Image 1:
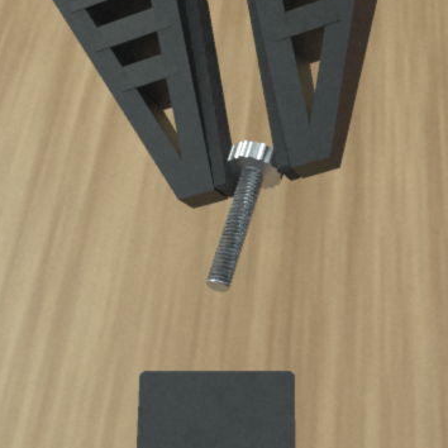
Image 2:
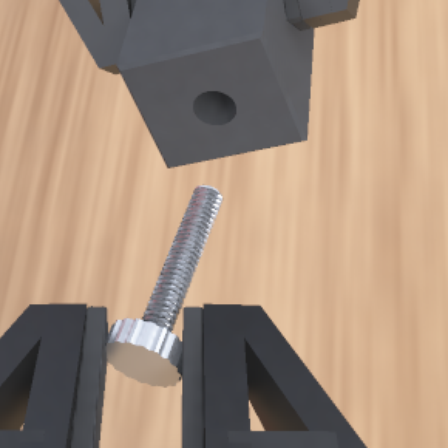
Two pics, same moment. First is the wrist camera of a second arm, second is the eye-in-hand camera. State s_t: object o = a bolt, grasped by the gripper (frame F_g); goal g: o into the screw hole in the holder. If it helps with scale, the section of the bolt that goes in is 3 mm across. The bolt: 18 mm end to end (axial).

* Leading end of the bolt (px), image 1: (217, 286)
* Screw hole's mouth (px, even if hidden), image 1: (218, 384)
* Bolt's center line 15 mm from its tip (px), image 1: (251, 179)
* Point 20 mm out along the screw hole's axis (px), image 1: (220, 216)
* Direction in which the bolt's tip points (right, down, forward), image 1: [-0.26, 0.87, -0.42]
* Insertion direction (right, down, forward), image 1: [0.00, 0.95, -0.32]
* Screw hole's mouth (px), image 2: (214, 108)
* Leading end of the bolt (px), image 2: (209, 193)
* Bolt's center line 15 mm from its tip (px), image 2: (154, 331)
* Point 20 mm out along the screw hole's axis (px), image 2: (189, 249)
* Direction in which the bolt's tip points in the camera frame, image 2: [0.33, -0.70, 0.64]
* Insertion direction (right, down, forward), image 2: [0.13, -0.57, 0.81]
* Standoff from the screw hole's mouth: 1.17 cm
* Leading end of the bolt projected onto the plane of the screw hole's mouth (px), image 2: (221, 116)
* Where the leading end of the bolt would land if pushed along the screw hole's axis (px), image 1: (215, 386)

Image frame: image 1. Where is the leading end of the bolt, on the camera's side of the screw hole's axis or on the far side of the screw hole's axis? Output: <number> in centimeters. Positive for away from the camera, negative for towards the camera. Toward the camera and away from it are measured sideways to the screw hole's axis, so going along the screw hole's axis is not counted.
0.12

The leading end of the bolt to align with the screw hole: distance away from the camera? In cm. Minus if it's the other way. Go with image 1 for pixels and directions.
-0.12

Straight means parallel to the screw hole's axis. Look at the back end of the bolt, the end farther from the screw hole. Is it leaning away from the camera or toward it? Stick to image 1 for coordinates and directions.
Away

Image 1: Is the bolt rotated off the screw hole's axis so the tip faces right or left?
Left

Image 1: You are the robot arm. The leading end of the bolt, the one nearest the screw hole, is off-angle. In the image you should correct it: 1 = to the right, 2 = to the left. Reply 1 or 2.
1

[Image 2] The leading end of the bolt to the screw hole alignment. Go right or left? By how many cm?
Left, 0.09 cm

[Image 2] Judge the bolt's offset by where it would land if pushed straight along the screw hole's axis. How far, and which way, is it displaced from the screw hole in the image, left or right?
0.9 mm right
